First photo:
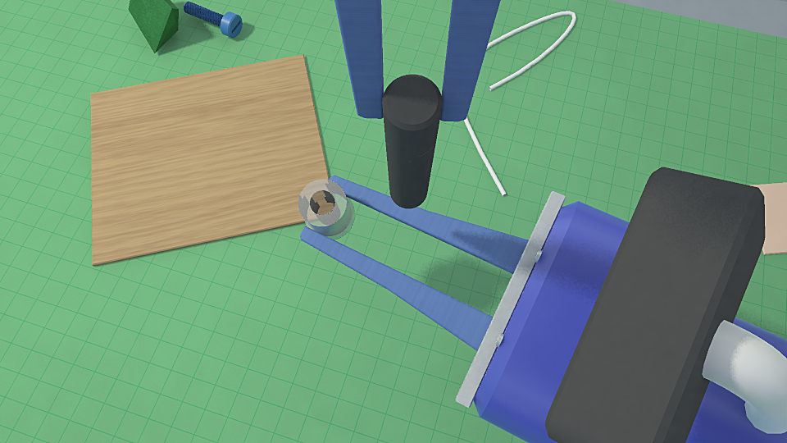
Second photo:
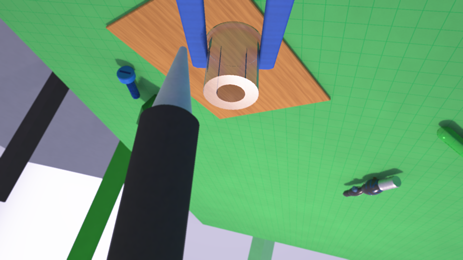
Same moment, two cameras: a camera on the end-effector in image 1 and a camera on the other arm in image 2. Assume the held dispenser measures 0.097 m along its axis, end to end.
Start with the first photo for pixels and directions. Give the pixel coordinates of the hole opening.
(322, 202)
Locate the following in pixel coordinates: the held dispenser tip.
(408, 205)
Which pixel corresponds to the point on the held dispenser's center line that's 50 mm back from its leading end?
(409, 165)
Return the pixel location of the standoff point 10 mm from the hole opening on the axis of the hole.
(318, 196)
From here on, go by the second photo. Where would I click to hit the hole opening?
(230, 93)
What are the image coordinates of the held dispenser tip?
(183, 49)
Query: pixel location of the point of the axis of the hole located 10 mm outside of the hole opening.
(229, 117)
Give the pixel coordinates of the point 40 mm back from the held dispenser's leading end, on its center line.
(155, 203)
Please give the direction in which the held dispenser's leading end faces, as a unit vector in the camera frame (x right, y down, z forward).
[0.05, -0.85, 0.53]
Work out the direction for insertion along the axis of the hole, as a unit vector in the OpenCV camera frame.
[0.05, -0.85, 0.53]
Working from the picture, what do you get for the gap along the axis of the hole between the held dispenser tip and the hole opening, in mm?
11.6 mm
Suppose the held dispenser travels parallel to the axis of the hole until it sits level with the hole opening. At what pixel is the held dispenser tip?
(188, 17)
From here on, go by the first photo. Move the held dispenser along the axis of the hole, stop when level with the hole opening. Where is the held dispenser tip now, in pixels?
(407, 211)
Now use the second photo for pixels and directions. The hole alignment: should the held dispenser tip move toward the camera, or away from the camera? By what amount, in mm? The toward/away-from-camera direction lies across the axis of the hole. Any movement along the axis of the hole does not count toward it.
Away, 30.3 mm
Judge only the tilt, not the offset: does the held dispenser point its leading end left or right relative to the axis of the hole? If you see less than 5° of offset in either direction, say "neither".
neither
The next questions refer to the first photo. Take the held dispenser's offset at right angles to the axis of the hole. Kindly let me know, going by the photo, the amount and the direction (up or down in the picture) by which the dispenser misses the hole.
Down, 3.8 mm
